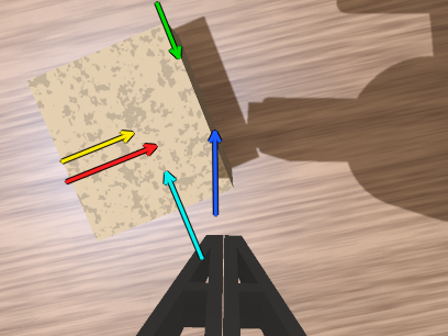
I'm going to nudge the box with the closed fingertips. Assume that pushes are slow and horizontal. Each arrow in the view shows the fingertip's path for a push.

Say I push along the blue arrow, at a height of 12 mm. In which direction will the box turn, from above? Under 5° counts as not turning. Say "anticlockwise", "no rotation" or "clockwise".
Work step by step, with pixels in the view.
The push goes from (215, 214) to (214, 132).
In the view, it goes mostly up.
The center of mass is at (141, 129). Projected to the push's height, it's at (147, 127).
The push's line passes right of the center of mass.
Pushing up, right of the center of mass, turns it counterclockwise.
Answer: anticlockwise
